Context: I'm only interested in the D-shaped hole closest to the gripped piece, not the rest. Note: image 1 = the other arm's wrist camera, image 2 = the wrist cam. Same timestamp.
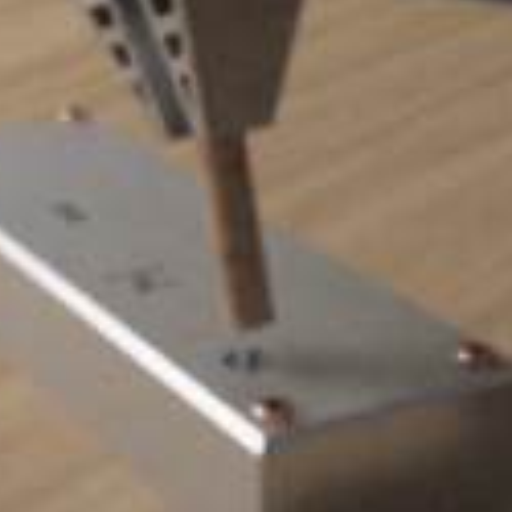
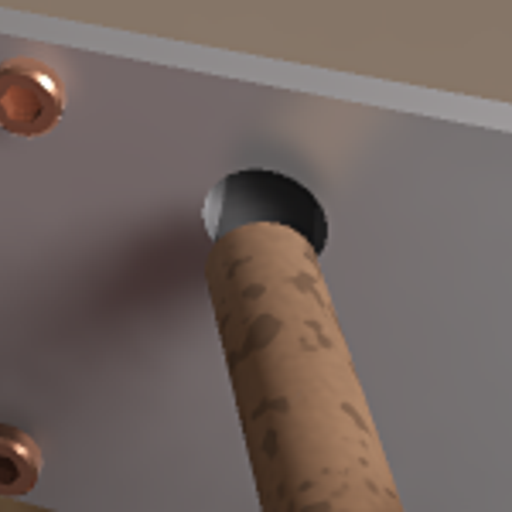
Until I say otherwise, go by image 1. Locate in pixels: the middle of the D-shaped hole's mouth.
(252, 359)
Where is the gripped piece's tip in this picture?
(251, 325)
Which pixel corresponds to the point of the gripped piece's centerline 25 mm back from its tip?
(221, 141)
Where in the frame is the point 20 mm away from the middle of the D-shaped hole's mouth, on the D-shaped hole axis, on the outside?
(250, 219)
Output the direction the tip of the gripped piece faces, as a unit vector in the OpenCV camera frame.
[0.15, 0.98, 0.12]
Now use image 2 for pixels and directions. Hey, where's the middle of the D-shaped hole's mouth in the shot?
(264, 222)
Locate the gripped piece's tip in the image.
(260, 267)
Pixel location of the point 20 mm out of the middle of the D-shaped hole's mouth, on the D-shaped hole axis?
(228, 437)
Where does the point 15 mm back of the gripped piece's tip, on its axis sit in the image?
(312, 446)
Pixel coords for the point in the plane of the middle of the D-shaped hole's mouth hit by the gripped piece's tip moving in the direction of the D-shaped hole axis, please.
(267, 222)
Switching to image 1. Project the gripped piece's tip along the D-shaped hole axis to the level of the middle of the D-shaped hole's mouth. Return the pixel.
(252, 358)
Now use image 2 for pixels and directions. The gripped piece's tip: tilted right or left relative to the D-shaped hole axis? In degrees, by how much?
left, 16.8 degrees
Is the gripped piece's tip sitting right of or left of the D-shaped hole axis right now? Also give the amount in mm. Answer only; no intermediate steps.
right, 0.2 mm
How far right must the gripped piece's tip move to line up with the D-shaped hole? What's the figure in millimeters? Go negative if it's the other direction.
-0.2
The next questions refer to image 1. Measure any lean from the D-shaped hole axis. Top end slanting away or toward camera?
away
